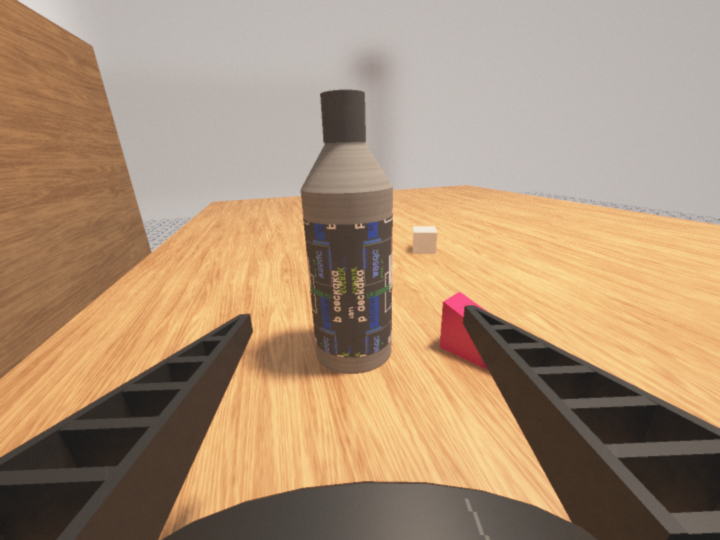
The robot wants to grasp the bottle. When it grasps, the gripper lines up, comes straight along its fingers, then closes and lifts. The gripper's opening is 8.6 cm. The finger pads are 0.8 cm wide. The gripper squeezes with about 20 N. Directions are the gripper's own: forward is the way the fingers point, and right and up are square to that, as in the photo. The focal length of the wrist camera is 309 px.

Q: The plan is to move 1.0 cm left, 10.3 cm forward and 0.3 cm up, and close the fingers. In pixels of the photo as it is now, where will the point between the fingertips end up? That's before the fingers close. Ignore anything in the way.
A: (340, 241)

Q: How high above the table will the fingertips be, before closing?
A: 9.5 cm

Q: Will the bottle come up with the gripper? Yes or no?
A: Yes

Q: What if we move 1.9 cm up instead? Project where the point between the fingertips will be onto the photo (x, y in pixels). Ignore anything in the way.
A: (356, 276)

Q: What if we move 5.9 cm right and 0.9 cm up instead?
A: (504, 292)

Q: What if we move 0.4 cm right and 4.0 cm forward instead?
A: (364, 279)

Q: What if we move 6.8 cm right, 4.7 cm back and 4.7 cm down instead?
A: (576, 512)

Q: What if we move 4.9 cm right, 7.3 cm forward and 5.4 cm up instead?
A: (438, 166)

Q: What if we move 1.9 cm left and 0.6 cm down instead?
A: (312, 333)

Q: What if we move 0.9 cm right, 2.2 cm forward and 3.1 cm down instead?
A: (376, 349)
